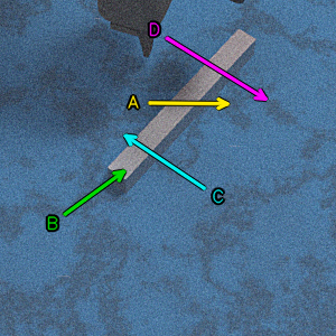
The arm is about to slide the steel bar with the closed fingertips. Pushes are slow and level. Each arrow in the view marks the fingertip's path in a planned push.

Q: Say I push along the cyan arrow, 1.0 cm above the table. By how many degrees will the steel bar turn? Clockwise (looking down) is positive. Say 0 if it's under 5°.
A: 20
